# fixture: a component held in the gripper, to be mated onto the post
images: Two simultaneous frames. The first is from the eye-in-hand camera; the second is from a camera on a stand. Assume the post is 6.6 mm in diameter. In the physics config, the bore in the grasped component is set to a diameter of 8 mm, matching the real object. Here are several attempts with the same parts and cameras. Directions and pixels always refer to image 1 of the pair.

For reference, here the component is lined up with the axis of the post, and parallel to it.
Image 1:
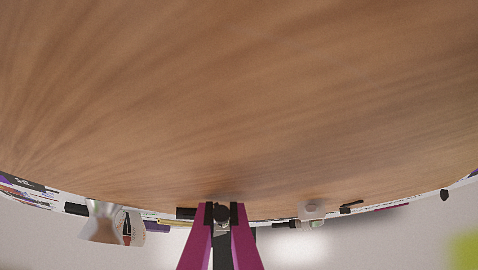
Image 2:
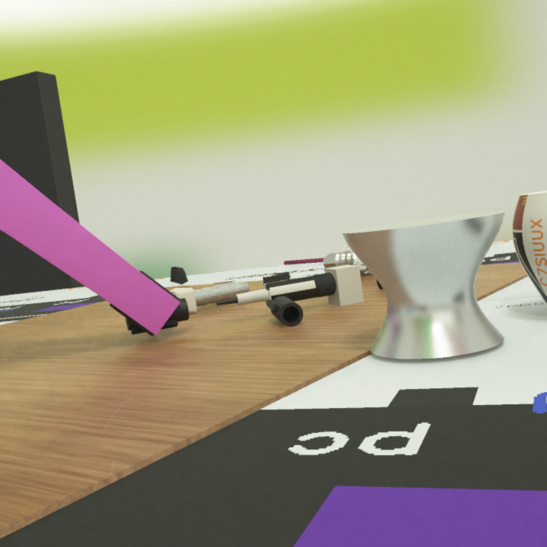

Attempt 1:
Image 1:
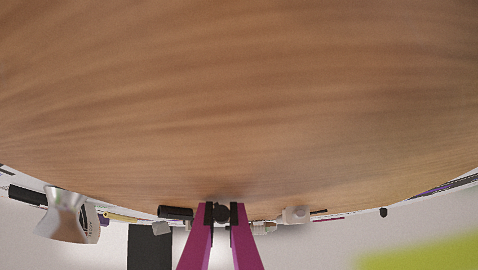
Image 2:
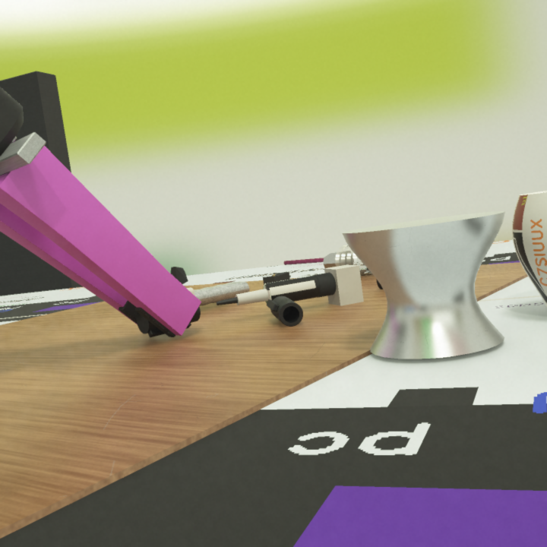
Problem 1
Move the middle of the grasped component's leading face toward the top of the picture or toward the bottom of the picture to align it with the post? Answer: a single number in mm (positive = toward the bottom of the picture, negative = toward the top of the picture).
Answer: 1.4

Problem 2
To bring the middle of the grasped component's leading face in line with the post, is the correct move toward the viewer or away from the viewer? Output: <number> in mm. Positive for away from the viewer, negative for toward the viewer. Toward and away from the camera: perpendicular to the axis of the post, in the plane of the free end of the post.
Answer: -0.2
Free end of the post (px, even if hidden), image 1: (216, 219)
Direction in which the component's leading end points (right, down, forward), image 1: [-0.04, 0.42, 0.91]

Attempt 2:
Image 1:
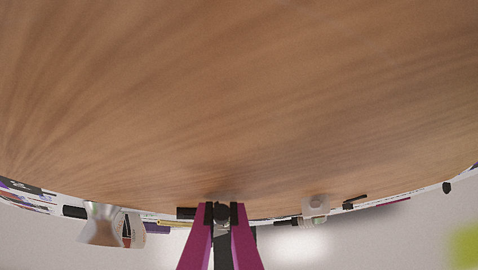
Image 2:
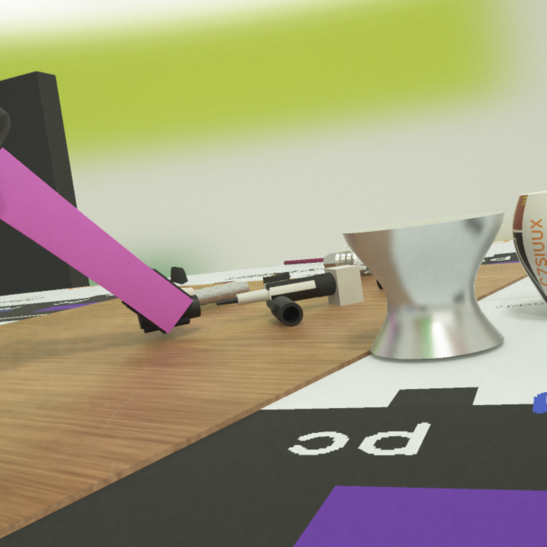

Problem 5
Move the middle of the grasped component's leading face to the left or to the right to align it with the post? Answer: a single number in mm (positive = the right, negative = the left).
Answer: 2.3

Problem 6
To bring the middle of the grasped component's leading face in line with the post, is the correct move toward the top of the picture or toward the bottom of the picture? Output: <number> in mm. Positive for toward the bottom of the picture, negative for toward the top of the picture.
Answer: -1.0
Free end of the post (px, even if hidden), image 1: (224, 217)
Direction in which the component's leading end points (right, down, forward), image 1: [-0.06, 0.46, 0.89]

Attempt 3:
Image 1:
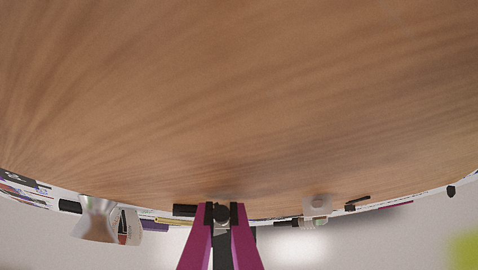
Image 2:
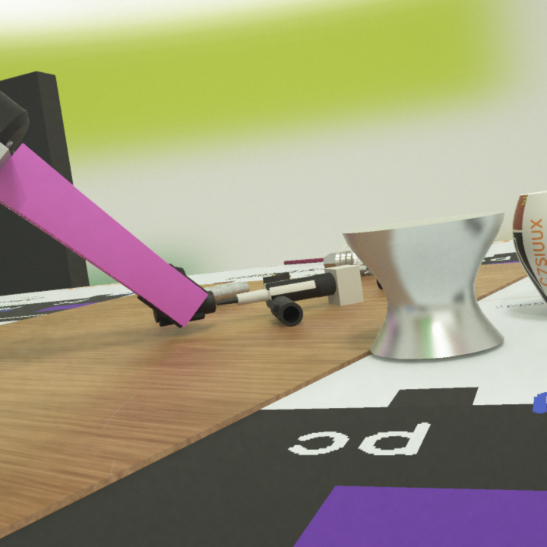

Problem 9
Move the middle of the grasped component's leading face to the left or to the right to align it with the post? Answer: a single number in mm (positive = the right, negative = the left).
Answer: -0.1

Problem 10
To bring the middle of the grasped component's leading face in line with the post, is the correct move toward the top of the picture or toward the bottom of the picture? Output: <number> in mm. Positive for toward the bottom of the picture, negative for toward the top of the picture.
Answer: -1.4
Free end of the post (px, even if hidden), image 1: (221, 215)
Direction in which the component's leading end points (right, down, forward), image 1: [-0.04, 0.42, 0.91]

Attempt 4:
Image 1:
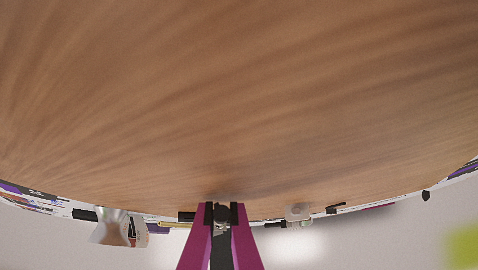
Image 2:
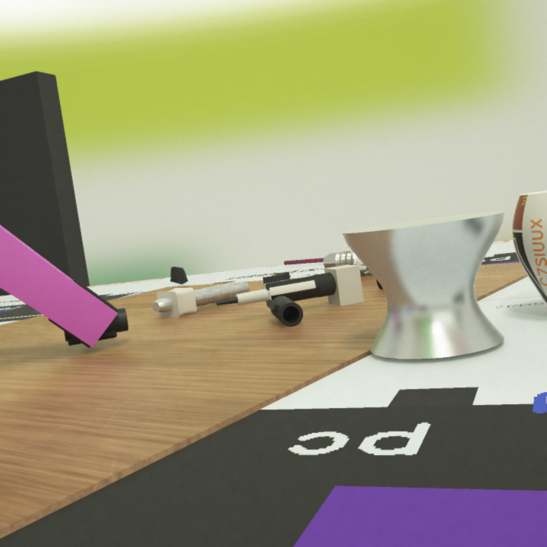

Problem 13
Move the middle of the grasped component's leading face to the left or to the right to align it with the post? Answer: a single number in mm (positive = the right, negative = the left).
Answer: -1.7

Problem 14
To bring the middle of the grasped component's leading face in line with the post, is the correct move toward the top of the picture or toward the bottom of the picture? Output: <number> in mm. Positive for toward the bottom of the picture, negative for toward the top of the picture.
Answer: 0.1
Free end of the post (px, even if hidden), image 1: (219, 221)
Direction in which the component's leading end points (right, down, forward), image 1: [-0.07, 0.42, 0.90]
